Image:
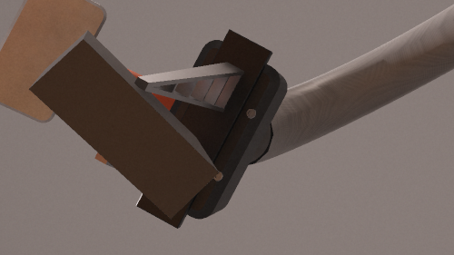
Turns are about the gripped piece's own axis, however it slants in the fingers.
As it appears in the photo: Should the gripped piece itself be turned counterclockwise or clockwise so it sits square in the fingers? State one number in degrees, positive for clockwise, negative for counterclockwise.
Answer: -19
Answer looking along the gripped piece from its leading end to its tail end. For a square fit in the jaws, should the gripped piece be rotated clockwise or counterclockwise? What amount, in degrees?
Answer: Counterclockwise, 19°
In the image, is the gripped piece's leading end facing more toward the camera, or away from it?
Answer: Toward
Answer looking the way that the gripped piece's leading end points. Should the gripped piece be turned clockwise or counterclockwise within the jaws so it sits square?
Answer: Clockwise
